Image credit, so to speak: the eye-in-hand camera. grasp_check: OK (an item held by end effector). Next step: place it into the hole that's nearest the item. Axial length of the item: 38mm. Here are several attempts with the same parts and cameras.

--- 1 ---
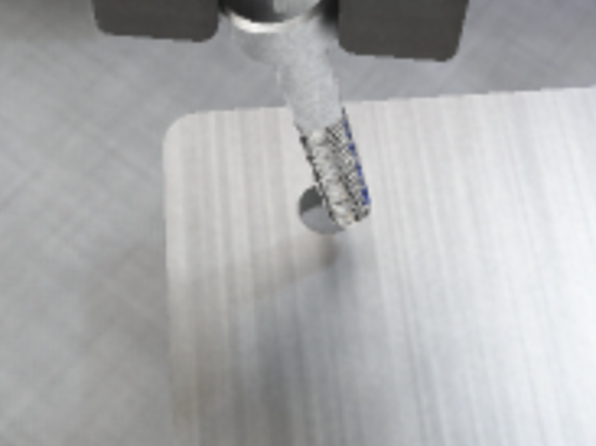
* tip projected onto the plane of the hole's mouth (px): [345, 230]

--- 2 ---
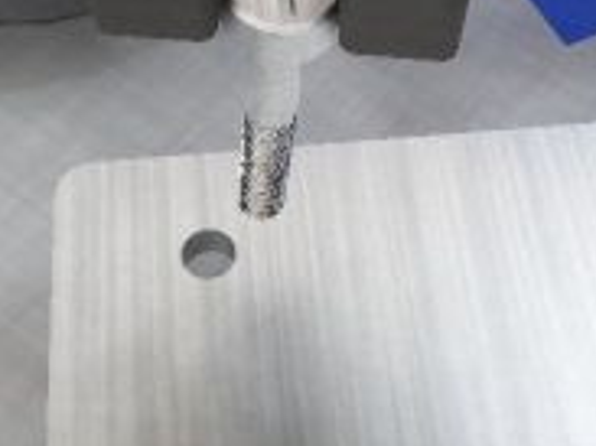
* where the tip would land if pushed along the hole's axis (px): [262, 257]

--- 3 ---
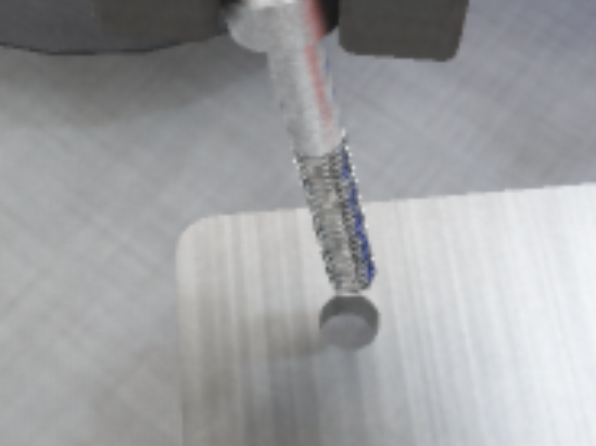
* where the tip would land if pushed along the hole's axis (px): [349, 307]

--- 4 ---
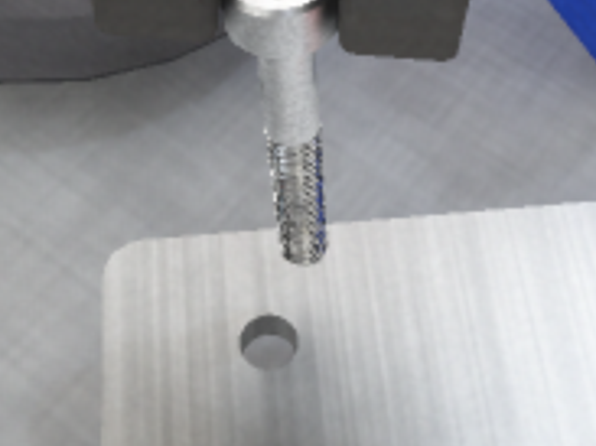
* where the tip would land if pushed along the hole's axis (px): [302, 295]

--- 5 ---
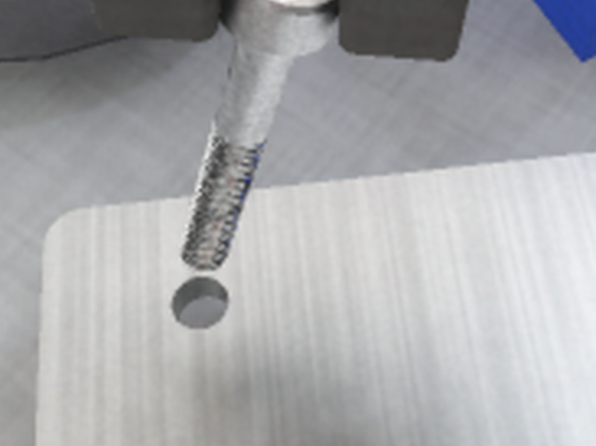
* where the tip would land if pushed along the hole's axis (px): [217, 311]

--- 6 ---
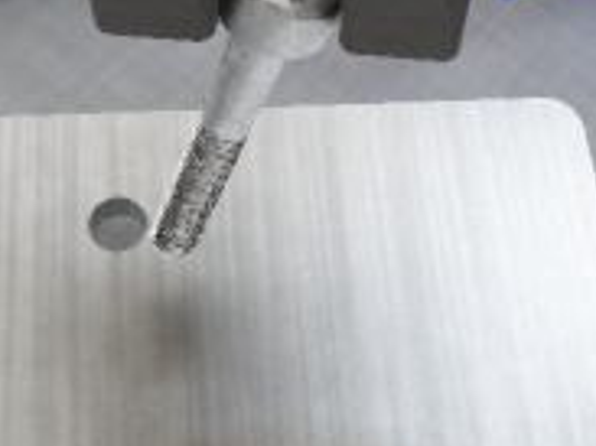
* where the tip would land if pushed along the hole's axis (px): [173, 269]
